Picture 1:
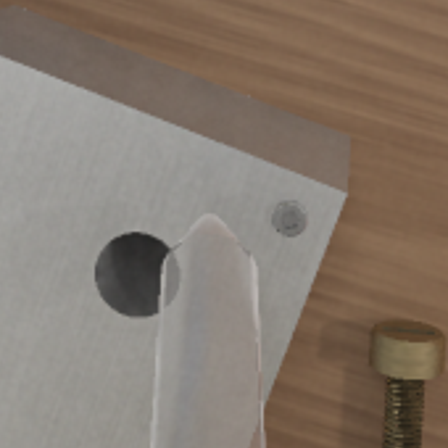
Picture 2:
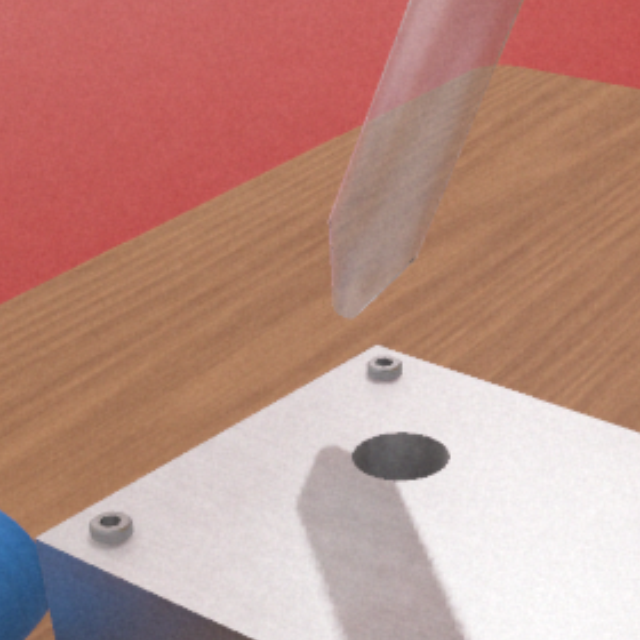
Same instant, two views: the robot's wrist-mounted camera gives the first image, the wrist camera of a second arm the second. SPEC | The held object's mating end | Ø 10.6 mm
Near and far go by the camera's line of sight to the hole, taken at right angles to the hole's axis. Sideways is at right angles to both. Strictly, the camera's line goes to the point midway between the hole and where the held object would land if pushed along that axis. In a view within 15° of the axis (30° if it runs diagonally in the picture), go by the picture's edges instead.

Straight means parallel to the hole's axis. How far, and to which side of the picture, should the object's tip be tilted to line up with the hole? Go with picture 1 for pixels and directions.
16° to the right

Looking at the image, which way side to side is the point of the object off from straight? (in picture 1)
Left

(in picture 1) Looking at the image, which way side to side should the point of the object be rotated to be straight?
Right

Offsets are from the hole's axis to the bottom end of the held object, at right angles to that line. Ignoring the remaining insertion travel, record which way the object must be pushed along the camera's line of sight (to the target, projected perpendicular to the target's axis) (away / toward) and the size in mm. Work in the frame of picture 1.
Away, 13.7 mm

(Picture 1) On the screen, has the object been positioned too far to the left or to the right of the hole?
It has been positioned too far to the right.

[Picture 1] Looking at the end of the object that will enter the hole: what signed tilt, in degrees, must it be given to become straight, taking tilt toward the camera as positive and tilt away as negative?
-16°

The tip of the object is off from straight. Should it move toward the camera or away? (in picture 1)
away

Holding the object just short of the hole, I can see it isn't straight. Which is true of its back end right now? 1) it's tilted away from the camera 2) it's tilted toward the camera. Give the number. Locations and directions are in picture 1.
1
